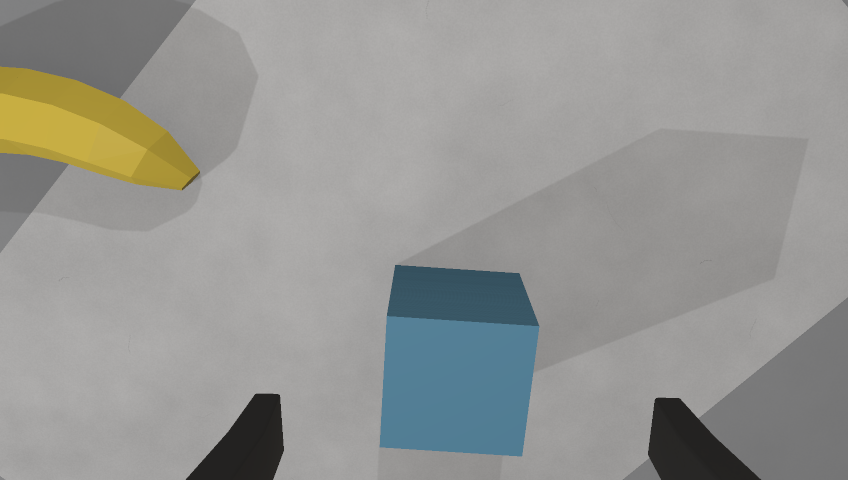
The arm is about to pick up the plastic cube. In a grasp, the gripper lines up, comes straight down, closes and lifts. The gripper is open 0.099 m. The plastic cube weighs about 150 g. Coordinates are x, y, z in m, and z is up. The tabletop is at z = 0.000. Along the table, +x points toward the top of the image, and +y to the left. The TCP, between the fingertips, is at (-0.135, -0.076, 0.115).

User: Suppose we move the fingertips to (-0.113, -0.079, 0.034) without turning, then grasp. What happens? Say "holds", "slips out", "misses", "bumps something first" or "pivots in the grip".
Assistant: misses
